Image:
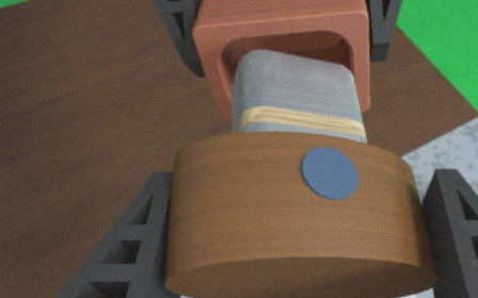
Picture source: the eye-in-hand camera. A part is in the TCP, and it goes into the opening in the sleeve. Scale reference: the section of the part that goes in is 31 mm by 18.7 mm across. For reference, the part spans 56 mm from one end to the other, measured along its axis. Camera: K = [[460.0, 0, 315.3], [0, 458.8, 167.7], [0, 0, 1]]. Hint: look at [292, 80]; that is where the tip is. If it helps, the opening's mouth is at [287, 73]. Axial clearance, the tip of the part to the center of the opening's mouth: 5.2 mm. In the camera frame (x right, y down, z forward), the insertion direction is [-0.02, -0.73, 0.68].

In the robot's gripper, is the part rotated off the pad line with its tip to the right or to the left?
Left

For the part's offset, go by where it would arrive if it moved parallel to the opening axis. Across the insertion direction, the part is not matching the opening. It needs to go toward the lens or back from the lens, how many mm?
Back from the lens, 1.5 mm.

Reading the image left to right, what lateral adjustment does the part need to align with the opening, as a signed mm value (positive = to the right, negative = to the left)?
-1.5 mm

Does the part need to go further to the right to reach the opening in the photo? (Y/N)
N

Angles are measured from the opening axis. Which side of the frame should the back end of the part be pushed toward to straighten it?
Left

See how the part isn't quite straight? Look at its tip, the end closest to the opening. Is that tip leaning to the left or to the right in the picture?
Left

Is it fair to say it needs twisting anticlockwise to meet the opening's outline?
Yes

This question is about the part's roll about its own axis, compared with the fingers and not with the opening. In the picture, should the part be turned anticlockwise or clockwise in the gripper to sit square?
anticlockwise

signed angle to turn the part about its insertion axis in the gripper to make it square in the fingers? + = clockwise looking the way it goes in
-20°

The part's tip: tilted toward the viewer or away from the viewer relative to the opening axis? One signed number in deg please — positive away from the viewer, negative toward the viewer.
-10

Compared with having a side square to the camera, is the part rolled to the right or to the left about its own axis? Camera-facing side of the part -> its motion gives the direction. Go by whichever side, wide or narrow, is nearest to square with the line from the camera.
Right
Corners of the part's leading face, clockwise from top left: [245, 45], [355, 67], [330, 109], [231, 93]
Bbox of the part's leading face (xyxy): [231, 45, 355, 109]
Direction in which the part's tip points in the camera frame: [-0.10, -0.84, 0.53]
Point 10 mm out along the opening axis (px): [286, 96]
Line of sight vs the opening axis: 35°
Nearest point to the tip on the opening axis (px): [286, 85]
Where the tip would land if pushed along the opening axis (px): [292, 69]
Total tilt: 12°
